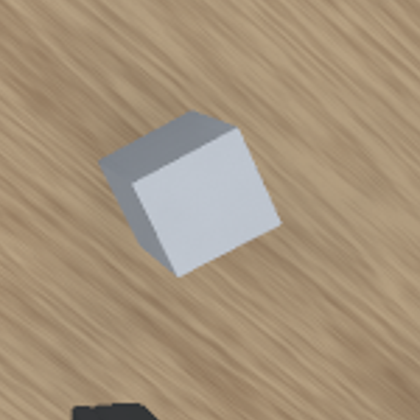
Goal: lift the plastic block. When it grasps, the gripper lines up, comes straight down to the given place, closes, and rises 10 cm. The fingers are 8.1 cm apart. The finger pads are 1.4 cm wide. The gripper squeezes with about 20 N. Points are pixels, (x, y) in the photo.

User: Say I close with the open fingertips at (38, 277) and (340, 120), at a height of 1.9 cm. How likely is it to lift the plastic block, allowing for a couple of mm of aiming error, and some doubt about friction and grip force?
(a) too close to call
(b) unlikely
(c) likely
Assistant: c
